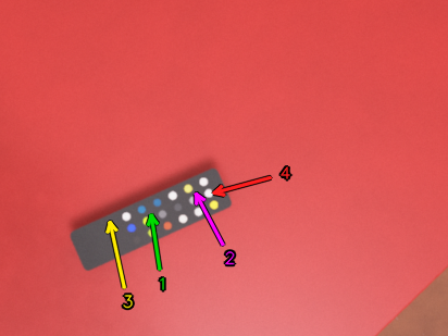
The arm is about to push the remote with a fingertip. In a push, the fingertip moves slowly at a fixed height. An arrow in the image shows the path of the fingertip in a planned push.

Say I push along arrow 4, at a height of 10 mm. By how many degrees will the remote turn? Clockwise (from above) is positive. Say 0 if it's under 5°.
0
